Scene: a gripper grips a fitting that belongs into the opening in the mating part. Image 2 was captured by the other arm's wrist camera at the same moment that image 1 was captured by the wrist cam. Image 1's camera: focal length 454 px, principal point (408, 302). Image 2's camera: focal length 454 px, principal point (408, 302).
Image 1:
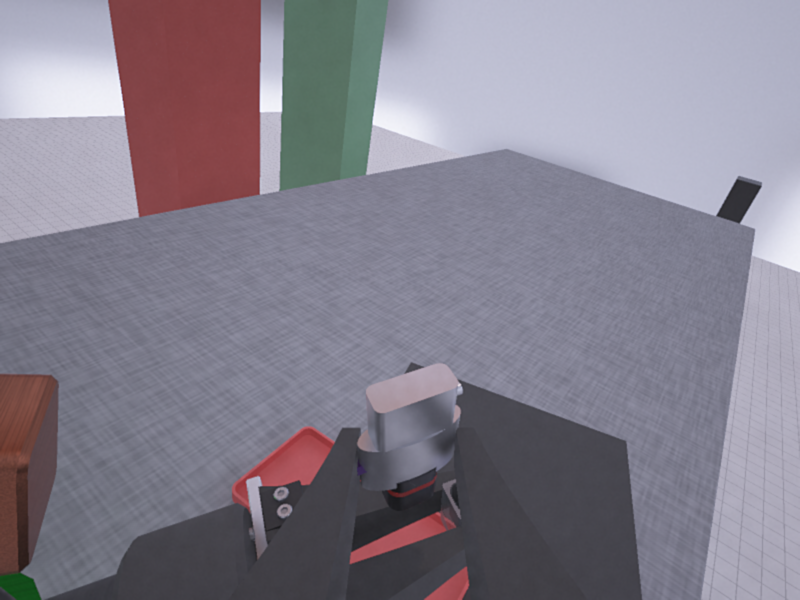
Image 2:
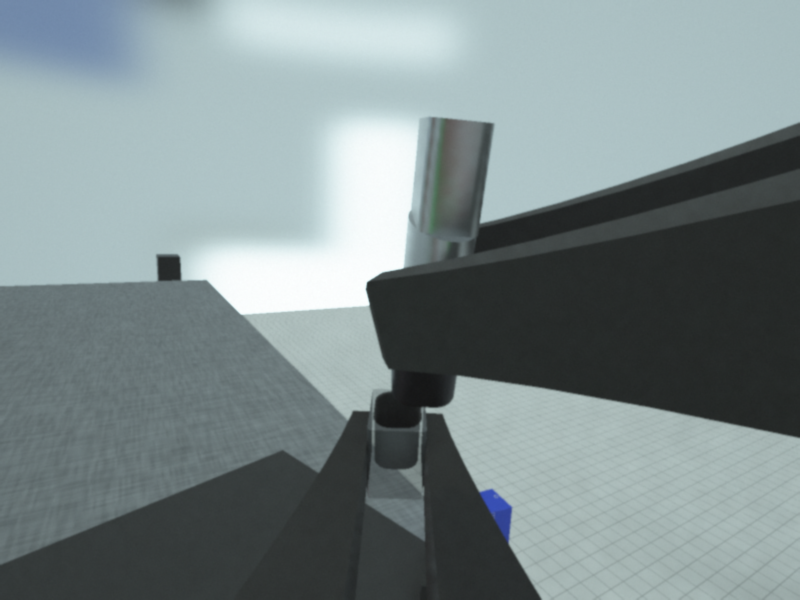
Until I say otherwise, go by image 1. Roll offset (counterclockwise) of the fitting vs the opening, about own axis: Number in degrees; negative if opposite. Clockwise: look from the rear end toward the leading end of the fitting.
3

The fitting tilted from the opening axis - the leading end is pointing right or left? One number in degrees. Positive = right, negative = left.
-2

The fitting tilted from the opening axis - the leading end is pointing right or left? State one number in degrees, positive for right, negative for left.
-2

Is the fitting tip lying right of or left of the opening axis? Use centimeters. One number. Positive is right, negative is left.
-2.6

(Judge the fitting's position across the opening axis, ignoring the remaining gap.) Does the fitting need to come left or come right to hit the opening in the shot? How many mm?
Right, 26 mm

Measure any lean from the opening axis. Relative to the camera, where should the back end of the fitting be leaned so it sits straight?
Away from the camera

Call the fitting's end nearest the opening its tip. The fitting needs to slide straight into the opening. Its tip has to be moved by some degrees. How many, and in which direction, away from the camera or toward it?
3 degrees, toward the camera.

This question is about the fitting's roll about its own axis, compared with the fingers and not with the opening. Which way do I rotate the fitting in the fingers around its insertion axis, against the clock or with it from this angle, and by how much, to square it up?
With the clock, 25°

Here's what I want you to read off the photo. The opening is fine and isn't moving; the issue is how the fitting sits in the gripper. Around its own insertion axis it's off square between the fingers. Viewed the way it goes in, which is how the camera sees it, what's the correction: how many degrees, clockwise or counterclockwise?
25 degrees clockwise

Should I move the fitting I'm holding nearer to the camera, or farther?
I should move it farther.

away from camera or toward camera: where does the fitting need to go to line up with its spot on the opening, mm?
away from camera, 21 mm
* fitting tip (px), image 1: (408, 489)
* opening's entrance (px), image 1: (474, 492)
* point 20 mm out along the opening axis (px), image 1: (478, 464)
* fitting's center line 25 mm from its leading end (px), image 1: (409, 449)
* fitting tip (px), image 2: (420, 384)
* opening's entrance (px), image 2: (397, 408)
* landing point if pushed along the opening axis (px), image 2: (415, 485)
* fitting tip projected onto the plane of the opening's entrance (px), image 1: (408, 531)
